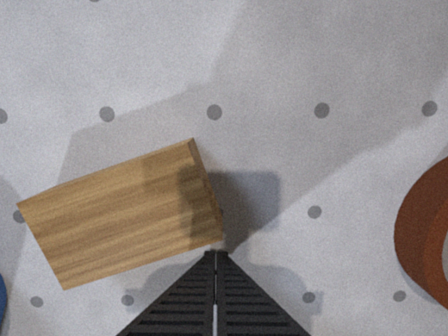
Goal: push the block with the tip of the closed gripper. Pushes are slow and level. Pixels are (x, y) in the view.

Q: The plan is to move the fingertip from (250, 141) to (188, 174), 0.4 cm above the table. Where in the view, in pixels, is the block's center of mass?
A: (131, 210)

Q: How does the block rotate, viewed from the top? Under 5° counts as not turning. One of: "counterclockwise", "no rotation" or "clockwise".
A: no rotation
